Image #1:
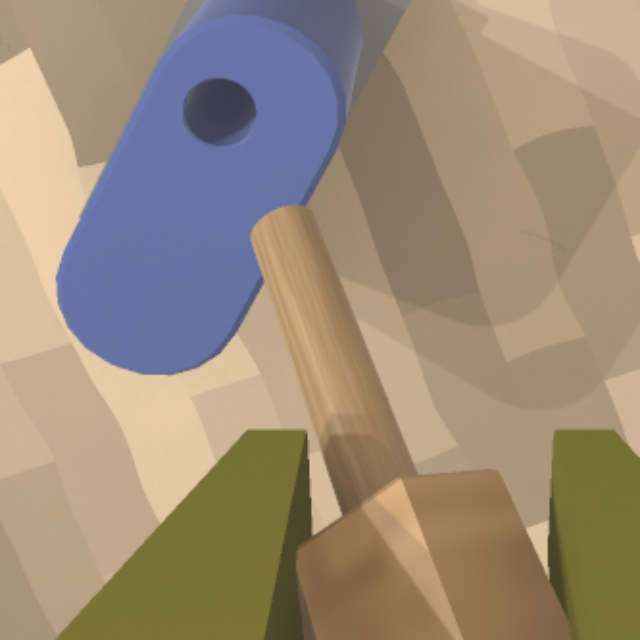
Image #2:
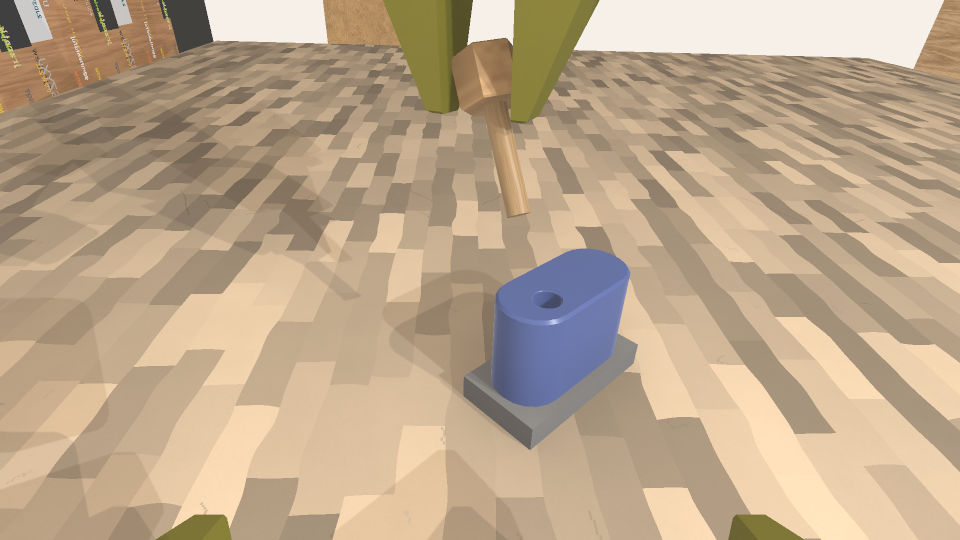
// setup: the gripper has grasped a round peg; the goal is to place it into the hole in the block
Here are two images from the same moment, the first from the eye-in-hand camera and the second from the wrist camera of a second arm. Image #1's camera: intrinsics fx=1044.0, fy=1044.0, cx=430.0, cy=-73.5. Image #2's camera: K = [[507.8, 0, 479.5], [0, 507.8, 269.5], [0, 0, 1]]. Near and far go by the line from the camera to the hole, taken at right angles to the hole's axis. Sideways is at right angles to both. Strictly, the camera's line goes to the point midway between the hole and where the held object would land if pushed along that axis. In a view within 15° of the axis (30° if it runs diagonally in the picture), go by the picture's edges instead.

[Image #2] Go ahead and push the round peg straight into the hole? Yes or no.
No. Swing the round peg's rear end 17.9° to the right and 28.9° toward the viewer, pivoting on its leading end. Move the round peg 11 mm to the right and 5 mm toward the viewer. Then guide it straight in.
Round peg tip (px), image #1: [283, 228]
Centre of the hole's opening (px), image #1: [220, 113]
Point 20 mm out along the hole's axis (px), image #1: [183, 183]
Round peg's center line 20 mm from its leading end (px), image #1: [346, 400]
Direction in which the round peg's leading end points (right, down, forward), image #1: [-0.38, -0.56, 0.74]
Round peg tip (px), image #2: [518, 215]
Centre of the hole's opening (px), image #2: [547, 299]
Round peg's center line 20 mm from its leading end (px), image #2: [503, 147]
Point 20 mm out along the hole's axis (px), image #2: [554, 241]
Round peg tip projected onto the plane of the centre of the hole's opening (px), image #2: [513, 287]
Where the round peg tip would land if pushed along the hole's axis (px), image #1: [310, 133]

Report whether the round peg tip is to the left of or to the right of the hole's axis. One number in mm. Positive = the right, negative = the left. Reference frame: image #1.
12

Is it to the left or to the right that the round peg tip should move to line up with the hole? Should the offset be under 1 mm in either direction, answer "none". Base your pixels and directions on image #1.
Left
